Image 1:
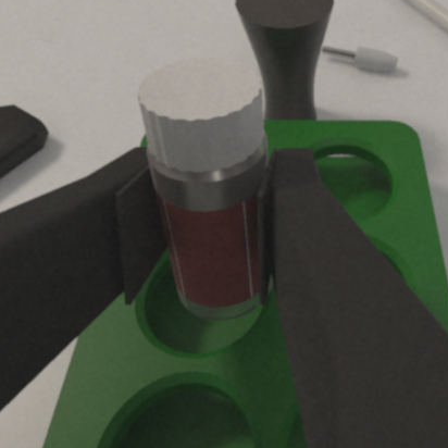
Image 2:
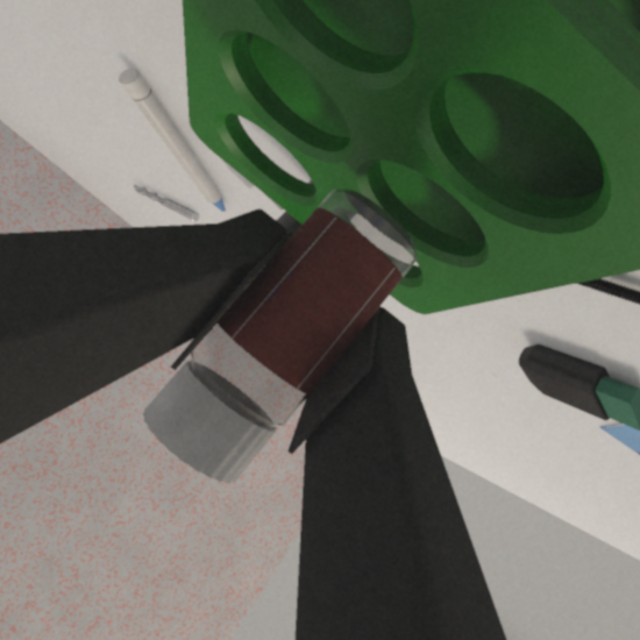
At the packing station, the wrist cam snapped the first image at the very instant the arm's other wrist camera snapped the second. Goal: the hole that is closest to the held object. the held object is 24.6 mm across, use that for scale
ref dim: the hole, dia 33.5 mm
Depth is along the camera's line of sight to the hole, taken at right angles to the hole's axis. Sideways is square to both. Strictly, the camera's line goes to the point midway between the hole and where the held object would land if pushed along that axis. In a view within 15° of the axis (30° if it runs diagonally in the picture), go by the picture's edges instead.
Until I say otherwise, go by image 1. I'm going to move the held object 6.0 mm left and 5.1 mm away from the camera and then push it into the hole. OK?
No. Tilt the held object's tail end 4.4° left and 8.2° toward the camera, pivoting on its leading end. Then make that move, and slide it straight in.
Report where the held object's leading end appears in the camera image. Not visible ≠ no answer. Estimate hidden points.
[226, 283]
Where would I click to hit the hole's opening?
[204, 290]
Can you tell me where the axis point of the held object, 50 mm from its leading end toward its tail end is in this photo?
[206, 130]
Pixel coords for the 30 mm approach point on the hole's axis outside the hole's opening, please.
[185, 228]
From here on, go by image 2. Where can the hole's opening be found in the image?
[420, 217]
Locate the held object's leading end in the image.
[379, 219]
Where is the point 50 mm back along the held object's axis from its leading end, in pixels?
[227, 401]
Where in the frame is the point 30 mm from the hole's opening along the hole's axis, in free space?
[345, 317]
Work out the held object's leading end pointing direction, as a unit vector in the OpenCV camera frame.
[0.61, -0.76, 0.23]
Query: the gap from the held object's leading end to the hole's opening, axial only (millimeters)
8.2 mm
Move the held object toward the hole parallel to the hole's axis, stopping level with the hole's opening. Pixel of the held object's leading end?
[399, 194]
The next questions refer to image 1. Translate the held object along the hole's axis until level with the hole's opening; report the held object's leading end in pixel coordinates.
[230, 298]
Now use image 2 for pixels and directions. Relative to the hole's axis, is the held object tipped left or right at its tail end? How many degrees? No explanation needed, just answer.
left, 2.1°
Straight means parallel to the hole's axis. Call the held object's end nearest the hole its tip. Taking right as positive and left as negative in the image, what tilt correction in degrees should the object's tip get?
-2.1°
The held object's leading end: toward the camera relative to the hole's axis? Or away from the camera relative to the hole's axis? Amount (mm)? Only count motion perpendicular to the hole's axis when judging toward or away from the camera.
toward, 3.4 mm
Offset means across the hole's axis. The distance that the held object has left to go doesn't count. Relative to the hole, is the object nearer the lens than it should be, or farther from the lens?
Nearer
